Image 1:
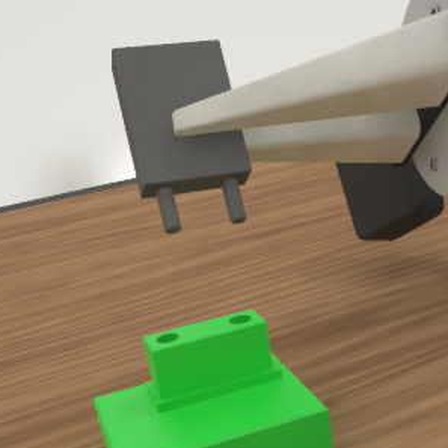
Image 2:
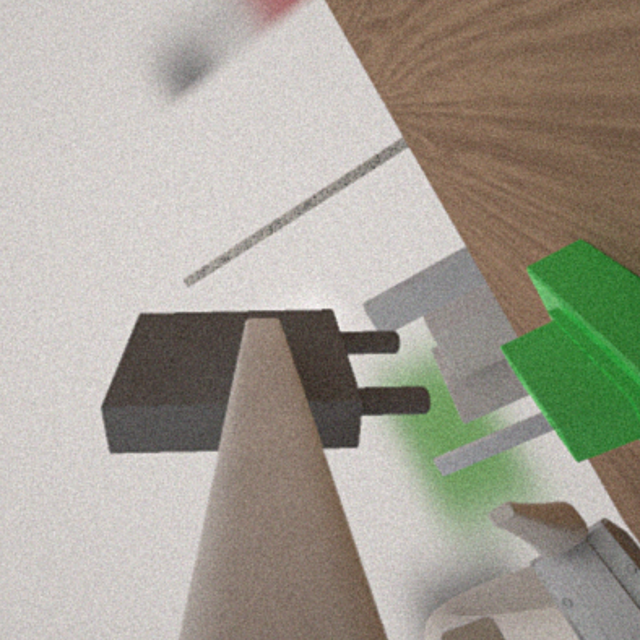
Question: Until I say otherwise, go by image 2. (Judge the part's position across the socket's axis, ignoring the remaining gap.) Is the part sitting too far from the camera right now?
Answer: No

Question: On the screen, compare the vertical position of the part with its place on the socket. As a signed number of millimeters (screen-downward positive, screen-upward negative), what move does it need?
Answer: +18 mm

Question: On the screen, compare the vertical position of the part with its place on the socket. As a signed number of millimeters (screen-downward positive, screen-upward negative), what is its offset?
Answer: -18 mm

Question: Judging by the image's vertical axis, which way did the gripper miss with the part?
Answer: Up

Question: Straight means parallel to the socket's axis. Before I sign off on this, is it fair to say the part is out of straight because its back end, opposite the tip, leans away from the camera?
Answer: No

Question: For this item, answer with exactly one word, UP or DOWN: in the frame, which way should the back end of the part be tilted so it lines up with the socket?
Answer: DOWN

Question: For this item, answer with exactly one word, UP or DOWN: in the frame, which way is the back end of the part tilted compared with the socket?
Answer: UP

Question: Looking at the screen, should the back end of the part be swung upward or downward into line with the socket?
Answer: downward
